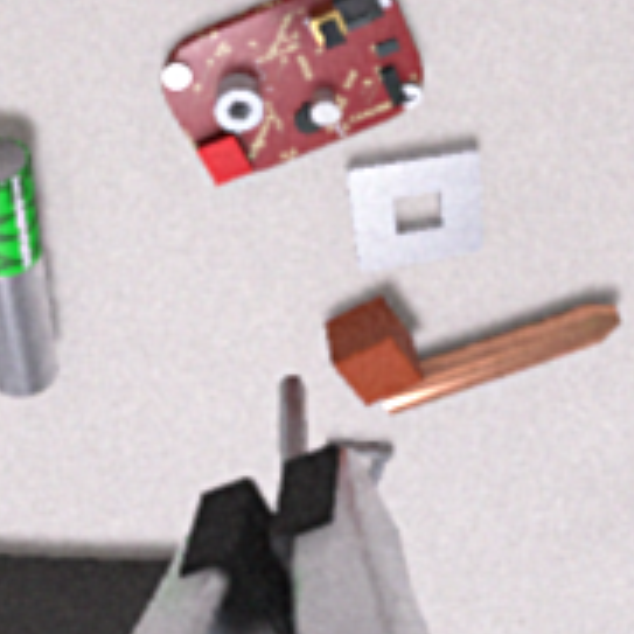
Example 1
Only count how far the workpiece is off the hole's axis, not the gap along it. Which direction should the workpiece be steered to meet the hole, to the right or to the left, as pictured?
It should be steered to the left.
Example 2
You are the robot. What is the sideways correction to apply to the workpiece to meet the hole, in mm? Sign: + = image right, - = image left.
-4 mm
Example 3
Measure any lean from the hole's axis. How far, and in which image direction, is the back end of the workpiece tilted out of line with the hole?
3.2° to the left
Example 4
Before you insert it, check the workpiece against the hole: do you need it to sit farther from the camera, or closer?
Closer
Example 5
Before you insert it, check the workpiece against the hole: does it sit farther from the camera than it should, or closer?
Farther
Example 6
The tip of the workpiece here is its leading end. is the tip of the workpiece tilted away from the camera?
yes
